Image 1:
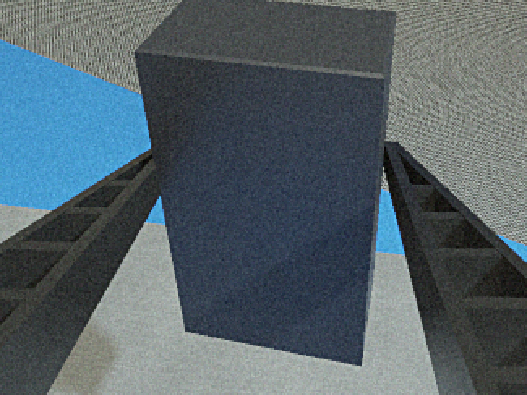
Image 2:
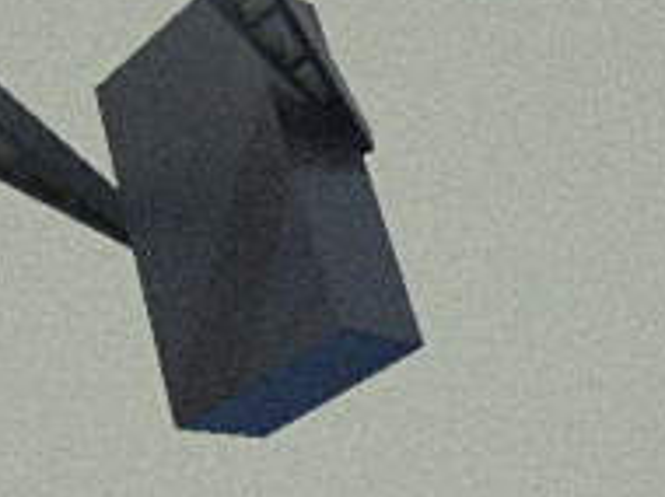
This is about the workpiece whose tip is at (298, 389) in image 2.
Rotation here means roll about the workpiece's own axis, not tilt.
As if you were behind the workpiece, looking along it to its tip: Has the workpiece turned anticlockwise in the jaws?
no
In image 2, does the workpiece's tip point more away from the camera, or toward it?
toward
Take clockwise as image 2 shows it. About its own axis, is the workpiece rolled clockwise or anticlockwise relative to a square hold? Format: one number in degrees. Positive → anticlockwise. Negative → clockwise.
11
